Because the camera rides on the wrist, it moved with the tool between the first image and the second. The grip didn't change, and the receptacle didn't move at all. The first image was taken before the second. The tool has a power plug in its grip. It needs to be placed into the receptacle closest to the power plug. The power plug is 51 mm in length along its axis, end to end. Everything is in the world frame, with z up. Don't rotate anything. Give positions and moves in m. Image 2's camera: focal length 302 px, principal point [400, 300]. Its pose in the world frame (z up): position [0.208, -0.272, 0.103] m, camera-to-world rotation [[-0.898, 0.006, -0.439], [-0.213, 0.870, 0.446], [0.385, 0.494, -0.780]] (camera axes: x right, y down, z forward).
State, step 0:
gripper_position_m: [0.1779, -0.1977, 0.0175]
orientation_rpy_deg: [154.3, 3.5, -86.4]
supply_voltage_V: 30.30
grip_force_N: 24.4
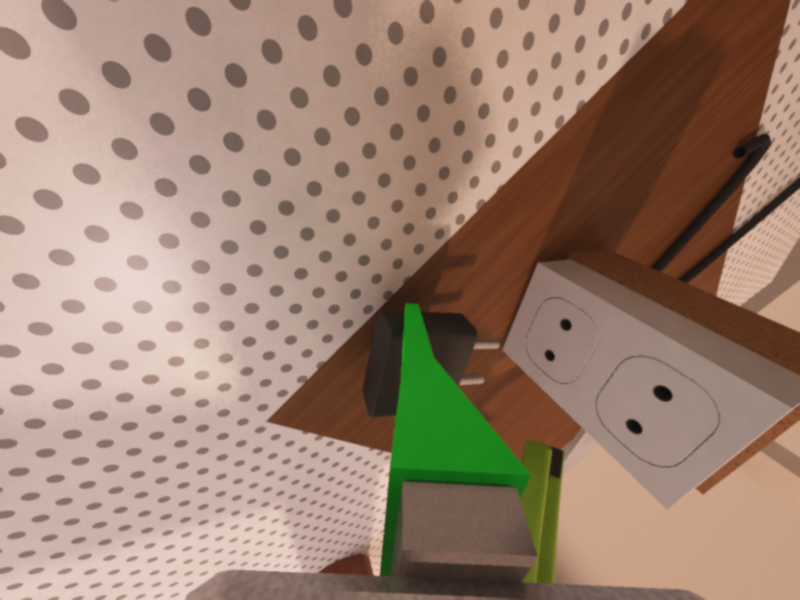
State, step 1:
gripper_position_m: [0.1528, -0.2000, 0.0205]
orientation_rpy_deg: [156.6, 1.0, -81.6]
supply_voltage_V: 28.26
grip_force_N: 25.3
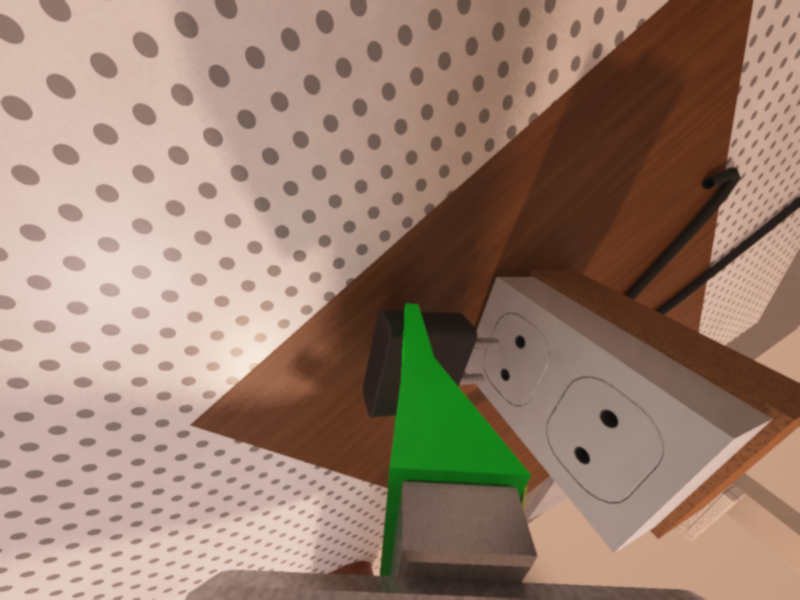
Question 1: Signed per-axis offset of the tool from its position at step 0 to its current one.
[-0.0251, -0.0023, 0.0030]
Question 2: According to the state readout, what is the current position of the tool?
[0.1528, -0.2000, 0.0205]
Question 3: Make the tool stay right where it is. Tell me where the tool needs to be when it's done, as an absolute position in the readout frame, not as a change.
[0.1528, -0.2000, 0.0205]
